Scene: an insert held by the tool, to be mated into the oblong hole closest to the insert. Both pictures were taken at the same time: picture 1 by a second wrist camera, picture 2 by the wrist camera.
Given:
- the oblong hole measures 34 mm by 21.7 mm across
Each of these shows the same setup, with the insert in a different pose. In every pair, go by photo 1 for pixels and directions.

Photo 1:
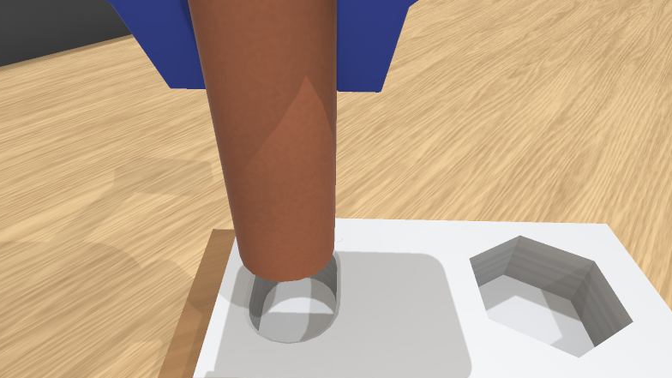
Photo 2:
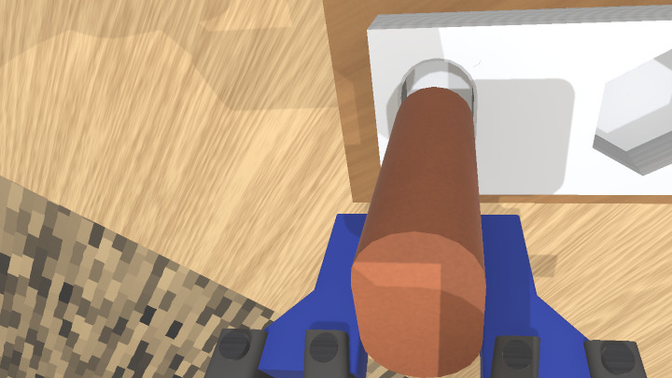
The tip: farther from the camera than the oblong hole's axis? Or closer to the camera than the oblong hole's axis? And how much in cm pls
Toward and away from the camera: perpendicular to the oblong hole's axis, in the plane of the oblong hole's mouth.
0.00 cm
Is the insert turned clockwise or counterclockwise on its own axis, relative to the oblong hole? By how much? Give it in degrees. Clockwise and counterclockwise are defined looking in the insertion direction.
0°
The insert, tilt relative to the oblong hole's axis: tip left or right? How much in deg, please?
0°
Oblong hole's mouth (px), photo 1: (294,282)
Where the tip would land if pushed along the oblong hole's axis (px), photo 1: (294,282)

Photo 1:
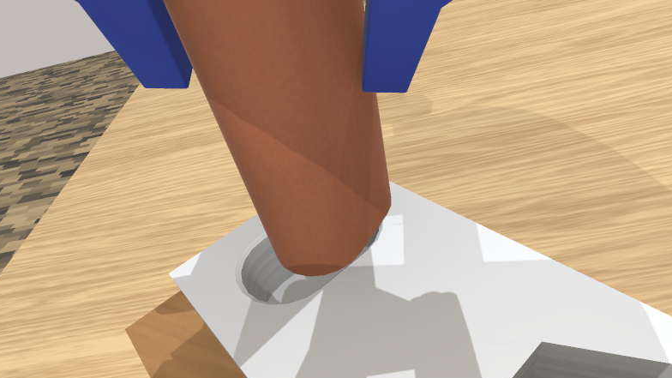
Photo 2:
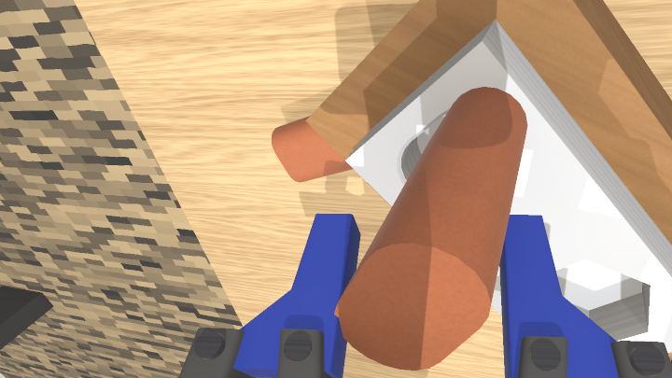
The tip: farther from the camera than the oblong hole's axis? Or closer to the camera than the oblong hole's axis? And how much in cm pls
Farther, 0.39 cm
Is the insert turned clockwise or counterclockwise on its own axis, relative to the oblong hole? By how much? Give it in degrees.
Counterclockwise, 18°
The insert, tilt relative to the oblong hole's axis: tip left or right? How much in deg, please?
0°
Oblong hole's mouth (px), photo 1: (310,242)
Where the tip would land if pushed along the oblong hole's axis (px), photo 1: (335,222)
